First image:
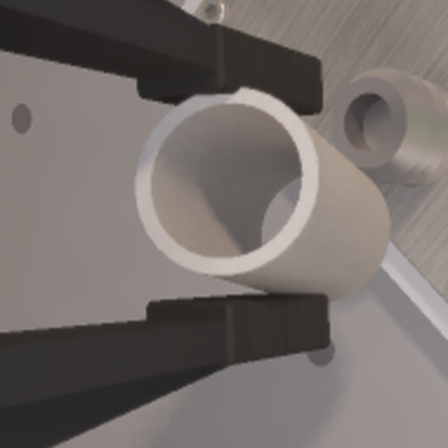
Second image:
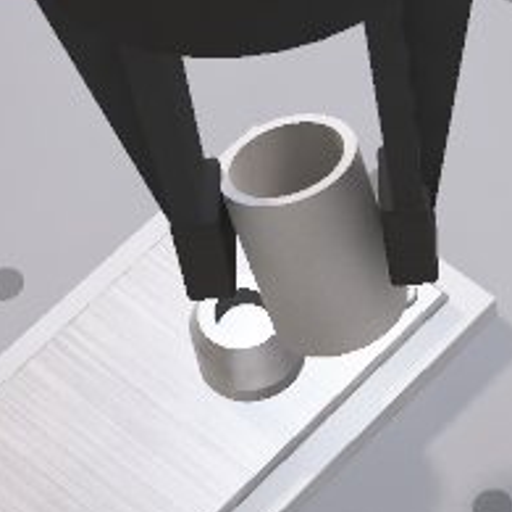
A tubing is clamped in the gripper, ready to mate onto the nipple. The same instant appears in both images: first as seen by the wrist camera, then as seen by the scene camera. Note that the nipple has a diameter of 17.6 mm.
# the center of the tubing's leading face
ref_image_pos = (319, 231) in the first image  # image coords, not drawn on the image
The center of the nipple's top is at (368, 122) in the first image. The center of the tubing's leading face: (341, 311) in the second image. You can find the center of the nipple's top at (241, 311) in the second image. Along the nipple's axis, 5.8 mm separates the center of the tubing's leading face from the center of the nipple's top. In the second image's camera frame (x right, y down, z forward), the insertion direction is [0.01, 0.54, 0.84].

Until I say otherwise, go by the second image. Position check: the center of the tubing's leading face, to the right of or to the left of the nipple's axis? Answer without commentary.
Right
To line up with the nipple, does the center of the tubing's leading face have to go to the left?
Yes
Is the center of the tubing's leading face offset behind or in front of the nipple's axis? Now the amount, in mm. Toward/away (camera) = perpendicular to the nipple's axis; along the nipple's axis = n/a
In front, 7.8 mm
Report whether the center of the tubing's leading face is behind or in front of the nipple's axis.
In front
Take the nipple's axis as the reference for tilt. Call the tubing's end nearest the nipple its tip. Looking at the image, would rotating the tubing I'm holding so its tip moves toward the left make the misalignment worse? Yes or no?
No
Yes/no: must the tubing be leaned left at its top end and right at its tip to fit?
no
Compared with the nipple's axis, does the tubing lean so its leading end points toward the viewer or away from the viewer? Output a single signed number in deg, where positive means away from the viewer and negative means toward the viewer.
-19
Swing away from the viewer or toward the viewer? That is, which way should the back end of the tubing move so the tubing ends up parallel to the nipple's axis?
Toward
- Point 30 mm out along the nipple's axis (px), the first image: (224, 88)
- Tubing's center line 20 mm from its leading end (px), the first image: (264, 201)
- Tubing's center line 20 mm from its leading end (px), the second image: (306, 213)
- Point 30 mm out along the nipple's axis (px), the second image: (214, 204)
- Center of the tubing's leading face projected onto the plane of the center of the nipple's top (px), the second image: (345, 331)
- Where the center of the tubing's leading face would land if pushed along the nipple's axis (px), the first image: (343, 232)
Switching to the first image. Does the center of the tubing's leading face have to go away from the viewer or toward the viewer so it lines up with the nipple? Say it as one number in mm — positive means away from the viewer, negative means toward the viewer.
-2.5
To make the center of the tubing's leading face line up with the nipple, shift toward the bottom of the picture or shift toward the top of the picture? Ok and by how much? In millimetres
Up, 17.0 mm
